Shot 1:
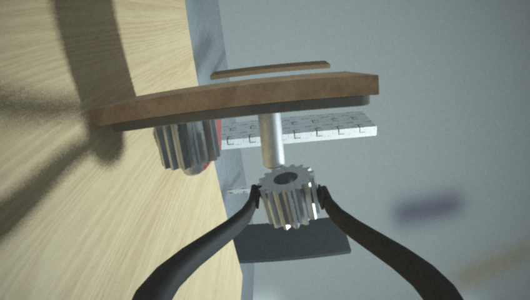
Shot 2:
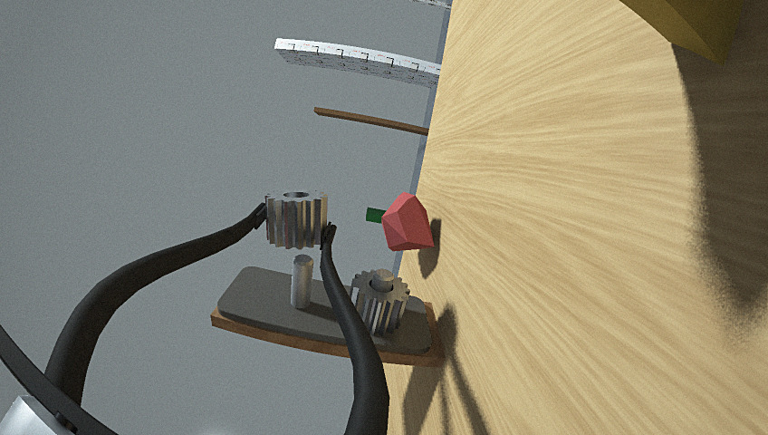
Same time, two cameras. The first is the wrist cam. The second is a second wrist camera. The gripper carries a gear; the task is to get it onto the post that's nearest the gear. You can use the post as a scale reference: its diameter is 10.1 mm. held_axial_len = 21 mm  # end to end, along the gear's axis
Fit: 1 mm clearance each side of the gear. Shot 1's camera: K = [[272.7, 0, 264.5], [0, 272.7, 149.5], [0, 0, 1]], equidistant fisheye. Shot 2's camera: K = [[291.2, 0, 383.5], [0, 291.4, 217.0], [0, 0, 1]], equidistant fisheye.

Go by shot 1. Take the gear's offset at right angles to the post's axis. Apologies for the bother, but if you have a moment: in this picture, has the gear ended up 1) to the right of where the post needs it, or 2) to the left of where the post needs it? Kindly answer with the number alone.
1

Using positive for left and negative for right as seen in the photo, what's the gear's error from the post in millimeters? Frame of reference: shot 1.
-4.8 mm

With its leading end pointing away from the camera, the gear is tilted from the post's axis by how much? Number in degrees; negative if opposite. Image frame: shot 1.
-4

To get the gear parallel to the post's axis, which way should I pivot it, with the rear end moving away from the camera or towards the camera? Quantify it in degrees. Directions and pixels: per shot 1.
Towards, 4°

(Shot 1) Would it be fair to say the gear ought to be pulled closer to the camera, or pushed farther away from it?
pulled

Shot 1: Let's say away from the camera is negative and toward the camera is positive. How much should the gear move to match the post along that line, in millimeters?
+3.5 mm
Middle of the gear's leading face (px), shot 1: (285, 178)
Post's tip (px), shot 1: (274, 165)
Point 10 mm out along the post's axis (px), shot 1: (276, 185)
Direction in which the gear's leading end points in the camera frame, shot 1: [-0.23, -0.90, -0.36]
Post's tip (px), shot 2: (303, 258)
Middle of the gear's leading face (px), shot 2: (297, 237)
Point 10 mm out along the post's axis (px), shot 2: (305, 239)
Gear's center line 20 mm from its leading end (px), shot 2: (296, 196)
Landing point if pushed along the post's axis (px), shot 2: (295, 253)
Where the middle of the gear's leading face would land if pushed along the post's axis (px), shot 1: (284, 162)

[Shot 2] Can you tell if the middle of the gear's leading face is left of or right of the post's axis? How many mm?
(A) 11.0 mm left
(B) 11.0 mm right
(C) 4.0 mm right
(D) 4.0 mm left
D

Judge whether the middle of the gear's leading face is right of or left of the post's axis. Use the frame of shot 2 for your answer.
Left
